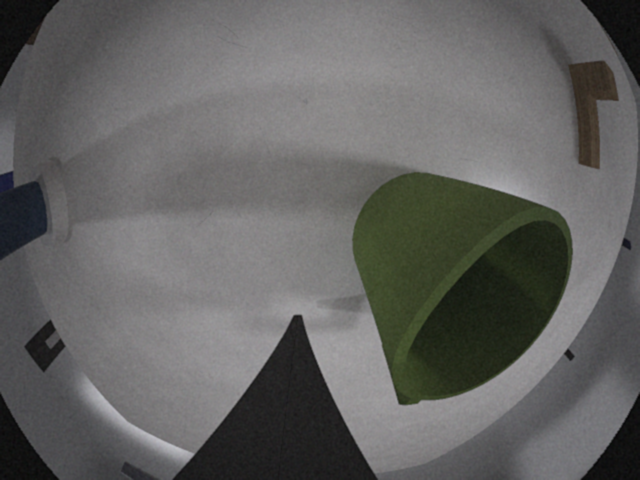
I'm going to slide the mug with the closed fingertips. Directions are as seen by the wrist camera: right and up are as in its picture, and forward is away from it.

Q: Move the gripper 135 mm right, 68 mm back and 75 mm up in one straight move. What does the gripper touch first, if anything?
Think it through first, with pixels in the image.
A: Path of the gripper's tip: (298, 317) to (567, 180)
Height above the table: 14 mm to 51 mm
After 25 mm, a finger hits the mug at (400, 388).
Answer: The mug
